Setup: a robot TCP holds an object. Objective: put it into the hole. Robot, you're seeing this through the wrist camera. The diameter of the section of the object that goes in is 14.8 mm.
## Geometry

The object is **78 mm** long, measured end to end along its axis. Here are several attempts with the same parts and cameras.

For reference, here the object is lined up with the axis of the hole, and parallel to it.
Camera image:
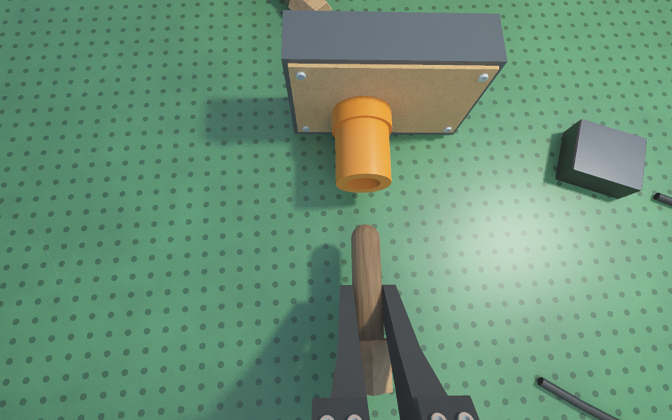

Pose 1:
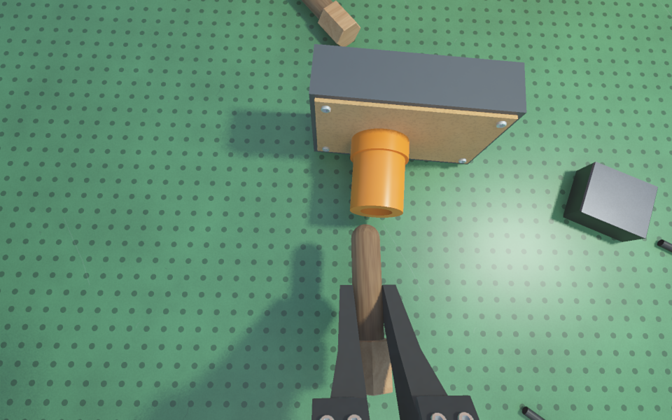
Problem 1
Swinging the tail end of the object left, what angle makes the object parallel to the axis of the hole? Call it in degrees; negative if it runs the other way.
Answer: 5

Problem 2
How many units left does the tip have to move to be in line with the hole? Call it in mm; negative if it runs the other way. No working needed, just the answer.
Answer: -6

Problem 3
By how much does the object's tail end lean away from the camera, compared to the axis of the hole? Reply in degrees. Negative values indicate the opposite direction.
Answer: -2

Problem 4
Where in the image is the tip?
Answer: [364, 224]

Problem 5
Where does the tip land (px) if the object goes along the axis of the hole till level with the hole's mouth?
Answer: [366, 205]

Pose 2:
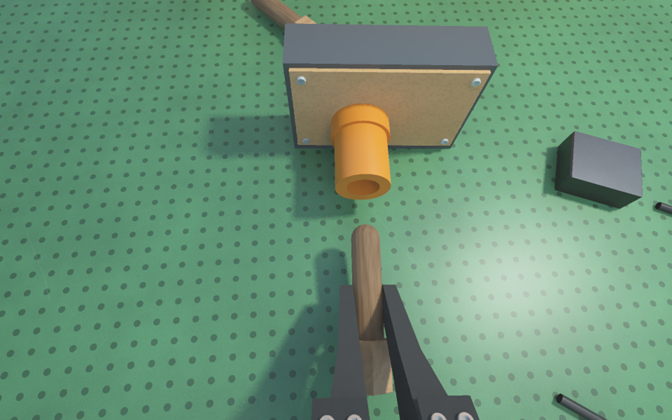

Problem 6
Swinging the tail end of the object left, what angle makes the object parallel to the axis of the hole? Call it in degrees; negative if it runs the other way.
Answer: -1

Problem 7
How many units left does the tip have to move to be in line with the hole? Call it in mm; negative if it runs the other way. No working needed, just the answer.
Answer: 0

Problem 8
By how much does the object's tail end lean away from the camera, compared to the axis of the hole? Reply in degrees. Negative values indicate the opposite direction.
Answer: 8

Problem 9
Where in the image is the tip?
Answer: [364, 224]

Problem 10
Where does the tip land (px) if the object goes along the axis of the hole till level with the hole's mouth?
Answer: [363, 190]

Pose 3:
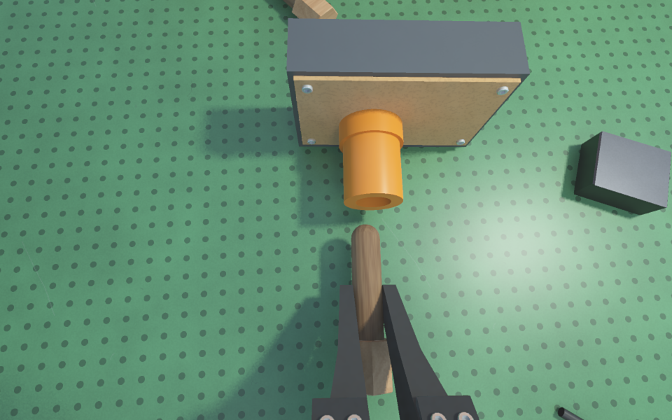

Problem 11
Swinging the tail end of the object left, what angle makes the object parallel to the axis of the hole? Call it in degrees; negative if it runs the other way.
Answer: 0

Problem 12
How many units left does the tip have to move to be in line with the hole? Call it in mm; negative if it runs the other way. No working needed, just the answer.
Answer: -5

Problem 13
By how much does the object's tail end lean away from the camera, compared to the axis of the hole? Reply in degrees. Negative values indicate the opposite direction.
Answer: 0

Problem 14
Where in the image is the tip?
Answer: [365, 224]

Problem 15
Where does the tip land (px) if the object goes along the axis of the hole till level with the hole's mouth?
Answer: [364, 206]

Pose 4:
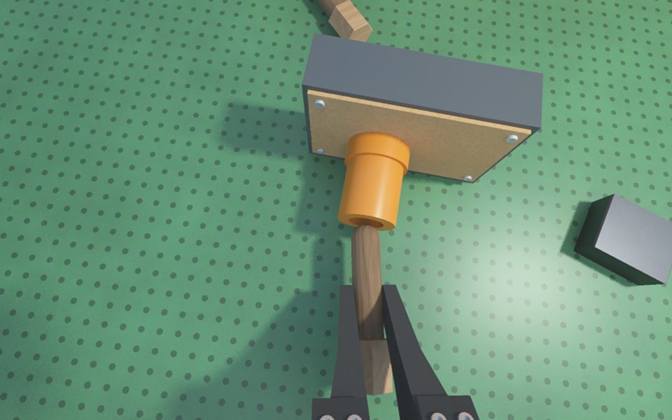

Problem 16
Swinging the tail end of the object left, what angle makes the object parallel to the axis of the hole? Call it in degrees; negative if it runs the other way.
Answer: 11

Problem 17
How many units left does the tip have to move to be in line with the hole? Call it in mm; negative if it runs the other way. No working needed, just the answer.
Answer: 0

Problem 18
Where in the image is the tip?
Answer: [364, 224]

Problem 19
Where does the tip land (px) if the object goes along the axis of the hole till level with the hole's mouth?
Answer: [365, 224]

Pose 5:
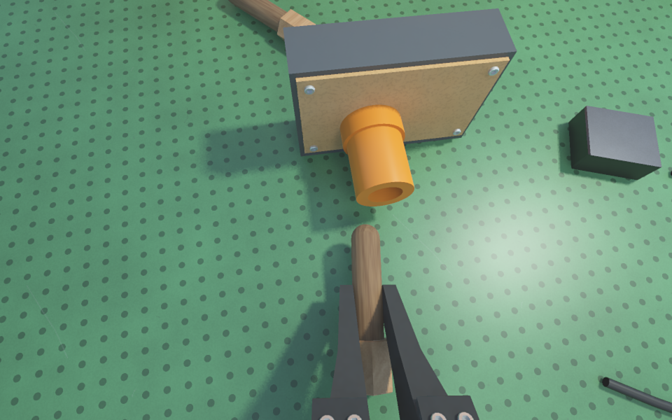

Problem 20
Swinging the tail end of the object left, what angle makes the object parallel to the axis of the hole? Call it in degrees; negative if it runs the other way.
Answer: -9

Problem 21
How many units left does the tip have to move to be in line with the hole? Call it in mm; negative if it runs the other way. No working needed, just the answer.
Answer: -13

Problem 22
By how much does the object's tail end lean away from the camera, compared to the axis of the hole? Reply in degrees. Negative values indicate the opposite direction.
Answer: 4

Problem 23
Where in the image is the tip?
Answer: [364, 224]

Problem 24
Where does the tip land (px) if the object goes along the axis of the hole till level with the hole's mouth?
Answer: [361, 204]

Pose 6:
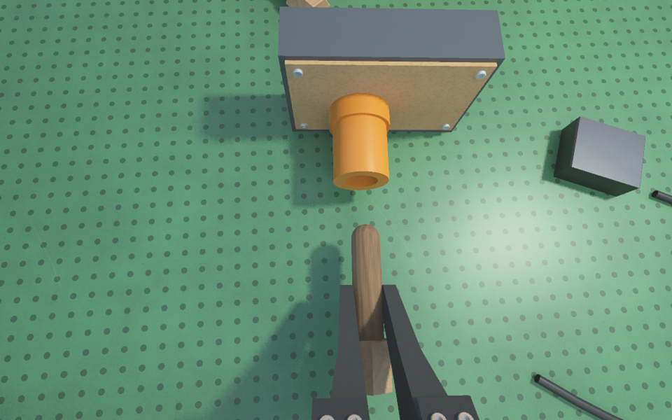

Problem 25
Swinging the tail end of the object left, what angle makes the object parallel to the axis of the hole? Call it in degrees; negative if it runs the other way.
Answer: 0

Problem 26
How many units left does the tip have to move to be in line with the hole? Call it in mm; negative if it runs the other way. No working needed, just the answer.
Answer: 1

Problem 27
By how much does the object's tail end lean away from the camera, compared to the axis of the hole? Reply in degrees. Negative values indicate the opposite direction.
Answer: 0

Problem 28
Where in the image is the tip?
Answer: [365, 224]

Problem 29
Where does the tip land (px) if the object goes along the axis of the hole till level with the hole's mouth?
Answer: [363, 181]

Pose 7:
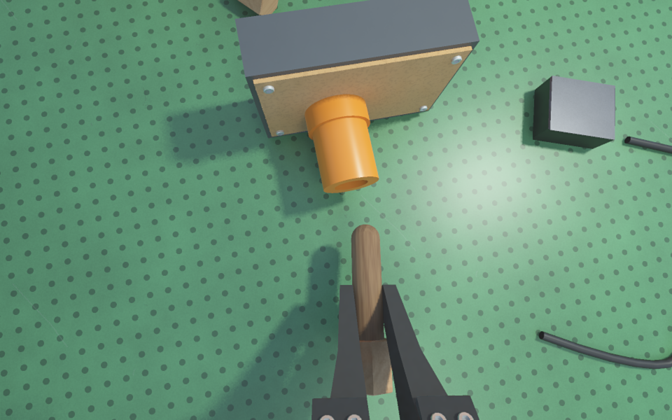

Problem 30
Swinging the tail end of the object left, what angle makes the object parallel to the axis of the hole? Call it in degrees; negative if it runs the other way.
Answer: -10

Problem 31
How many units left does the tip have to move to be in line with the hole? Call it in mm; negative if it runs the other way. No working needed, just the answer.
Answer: 3

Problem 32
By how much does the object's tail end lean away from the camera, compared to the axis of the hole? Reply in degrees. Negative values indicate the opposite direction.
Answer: -8

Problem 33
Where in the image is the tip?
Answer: [364, 224]

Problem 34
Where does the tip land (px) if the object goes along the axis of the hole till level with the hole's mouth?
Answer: [356, 184]
